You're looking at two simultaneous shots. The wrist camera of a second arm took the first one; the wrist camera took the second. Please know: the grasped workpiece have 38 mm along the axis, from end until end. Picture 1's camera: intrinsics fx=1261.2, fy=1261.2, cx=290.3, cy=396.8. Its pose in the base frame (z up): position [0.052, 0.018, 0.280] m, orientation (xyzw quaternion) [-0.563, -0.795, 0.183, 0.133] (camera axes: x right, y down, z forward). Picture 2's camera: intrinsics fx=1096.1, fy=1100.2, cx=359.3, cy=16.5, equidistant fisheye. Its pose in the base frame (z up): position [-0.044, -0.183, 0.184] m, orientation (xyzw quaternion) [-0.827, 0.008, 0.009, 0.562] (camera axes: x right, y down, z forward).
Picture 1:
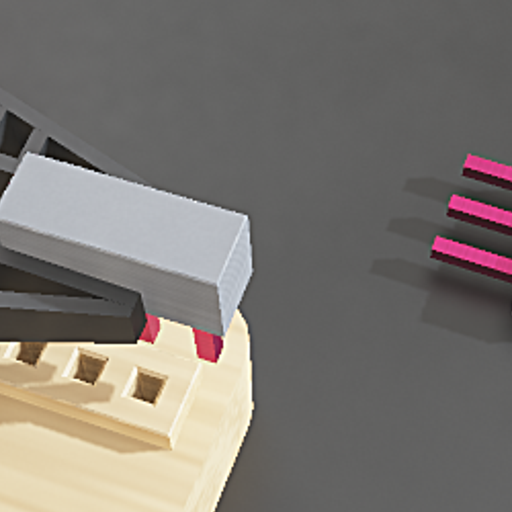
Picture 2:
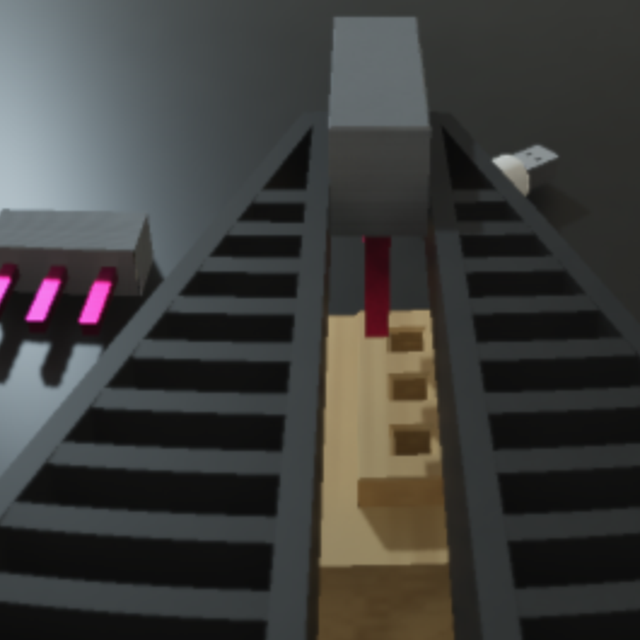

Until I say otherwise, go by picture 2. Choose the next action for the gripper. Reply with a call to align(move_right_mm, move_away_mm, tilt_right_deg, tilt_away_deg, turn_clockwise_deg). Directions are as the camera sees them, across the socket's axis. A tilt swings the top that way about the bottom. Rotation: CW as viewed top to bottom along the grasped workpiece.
align(5.2, -11.7, -1, 1, 0)
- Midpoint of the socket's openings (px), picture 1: (85, 366)
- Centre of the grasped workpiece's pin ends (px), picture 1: (148, 332)
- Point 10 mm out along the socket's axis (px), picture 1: (77, 341)
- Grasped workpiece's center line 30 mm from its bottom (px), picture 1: (125, 243)
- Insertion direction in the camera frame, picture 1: [-0.01, 0.44, 0.90]
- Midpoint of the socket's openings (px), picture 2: (409, 386)
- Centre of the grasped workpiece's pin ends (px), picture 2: (375, 282)
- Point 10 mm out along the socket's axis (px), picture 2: (409, 336)
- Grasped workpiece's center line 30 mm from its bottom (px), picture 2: (377, 114)
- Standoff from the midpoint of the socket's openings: 11.7 mm
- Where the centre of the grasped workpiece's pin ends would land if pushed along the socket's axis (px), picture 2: (376, 340)
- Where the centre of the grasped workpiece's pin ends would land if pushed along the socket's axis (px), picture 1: (154, 363)
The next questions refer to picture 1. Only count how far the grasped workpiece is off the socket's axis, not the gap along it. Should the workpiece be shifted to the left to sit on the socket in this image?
Yes
